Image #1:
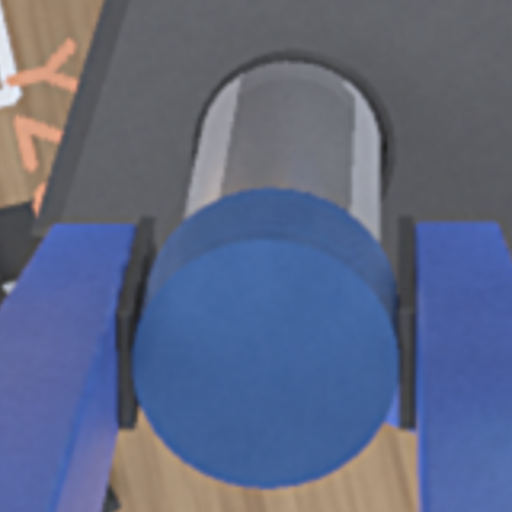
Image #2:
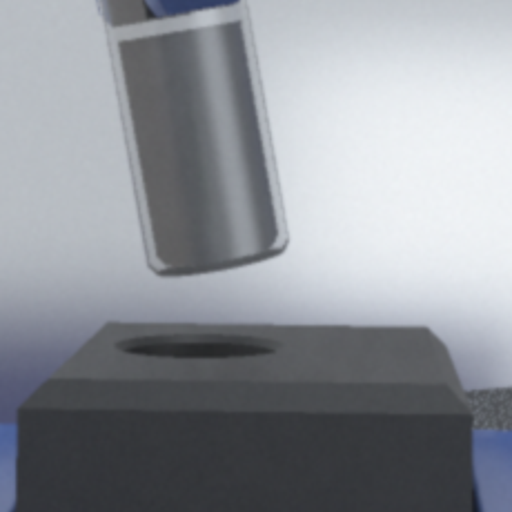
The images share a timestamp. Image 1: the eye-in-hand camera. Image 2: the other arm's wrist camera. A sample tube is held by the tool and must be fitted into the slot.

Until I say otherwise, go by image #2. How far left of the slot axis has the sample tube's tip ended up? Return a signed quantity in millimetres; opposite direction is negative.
-1.9
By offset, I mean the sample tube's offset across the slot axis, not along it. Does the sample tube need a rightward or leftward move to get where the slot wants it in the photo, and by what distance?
Leftward, 1.9 mm
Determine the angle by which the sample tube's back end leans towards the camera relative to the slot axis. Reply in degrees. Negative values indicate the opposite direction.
2
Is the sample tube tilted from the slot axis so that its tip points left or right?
right
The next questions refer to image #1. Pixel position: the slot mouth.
(294, 151)
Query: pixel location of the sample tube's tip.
(290, 142)
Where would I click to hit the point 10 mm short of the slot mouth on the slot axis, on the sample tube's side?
(290, 171)
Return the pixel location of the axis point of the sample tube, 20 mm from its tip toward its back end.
(279, 241)
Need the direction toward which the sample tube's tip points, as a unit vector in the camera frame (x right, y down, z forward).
[-0.01, -0.19, 0.98]
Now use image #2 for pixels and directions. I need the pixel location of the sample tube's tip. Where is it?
(220, 262)
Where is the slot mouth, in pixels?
(199, 345)
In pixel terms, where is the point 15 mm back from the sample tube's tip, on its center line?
(193, 108)
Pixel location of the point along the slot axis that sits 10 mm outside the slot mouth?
(201, 241)
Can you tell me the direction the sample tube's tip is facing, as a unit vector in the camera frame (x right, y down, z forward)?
[0.17, 0.98, 0.06]
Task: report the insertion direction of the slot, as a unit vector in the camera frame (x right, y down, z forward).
[-0.02, 1.00, 0.01]
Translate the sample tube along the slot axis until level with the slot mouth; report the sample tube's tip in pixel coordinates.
(219, 344)
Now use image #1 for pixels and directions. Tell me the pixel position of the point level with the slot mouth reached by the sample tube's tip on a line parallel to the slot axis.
(293, 127)
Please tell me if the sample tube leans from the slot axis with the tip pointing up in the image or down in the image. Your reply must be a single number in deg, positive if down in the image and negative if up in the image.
-11
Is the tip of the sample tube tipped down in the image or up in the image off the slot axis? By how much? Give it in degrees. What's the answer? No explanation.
11° up
